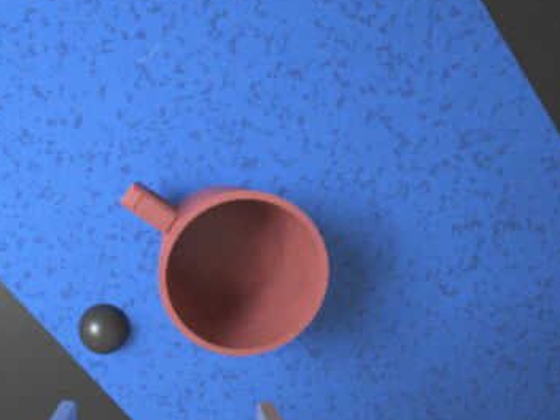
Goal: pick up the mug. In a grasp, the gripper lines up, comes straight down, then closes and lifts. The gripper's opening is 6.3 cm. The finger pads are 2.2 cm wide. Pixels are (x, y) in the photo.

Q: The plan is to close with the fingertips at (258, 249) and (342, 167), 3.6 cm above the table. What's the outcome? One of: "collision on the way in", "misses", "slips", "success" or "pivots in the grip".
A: success
